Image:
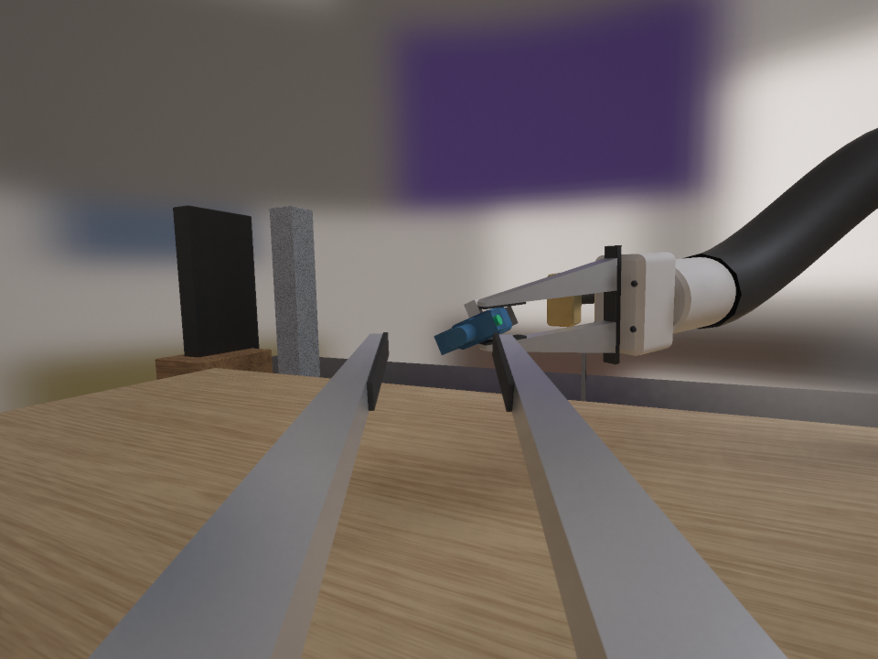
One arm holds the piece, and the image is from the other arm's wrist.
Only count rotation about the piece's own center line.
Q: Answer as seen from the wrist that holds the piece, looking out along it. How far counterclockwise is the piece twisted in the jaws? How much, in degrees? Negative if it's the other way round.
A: -23
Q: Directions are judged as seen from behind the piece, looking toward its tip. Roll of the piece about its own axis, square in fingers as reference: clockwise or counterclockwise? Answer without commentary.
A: clockwise
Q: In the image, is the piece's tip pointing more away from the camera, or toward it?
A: toward
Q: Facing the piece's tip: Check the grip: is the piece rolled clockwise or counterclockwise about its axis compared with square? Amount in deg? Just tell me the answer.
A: 23° counterclockwise
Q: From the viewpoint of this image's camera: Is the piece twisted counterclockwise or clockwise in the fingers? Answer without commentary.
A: counterclockwise
